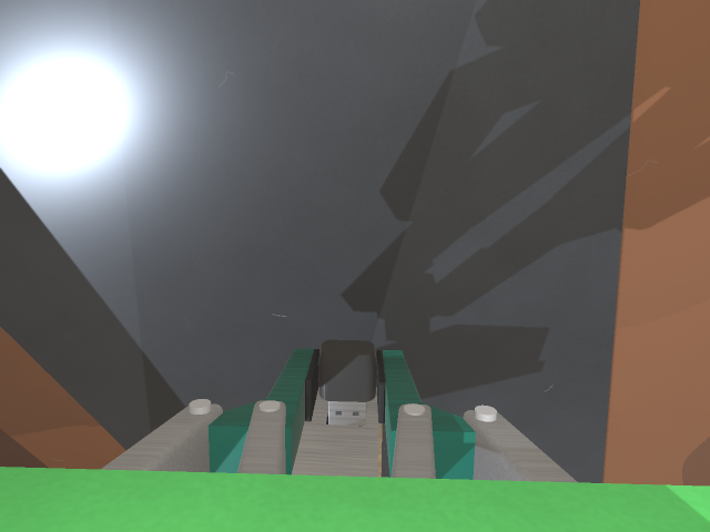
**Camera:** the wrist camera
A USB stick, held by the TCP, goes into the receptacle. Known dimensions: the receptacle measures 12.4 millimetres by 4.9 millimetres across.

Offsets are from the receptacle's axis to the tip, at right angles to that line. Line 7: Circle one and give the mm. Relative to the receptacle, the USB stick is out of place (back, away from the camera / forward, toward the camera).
Forward, toward the camera, 6.2 mm
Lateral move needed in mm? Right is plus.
-0.8 mm
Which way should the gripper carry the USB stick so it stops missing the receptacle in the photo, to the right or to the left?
It should carry it to the left.
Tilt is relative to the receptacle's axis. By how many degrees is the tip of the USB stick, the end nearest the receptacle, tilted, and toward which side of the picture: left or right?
2° to the left
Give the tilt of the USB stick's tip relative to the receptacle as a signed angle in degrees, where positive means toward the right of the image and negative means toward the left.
-2°
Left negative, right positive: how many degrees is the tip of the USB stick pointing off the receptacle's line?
-2°
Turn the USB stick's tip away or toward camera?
away
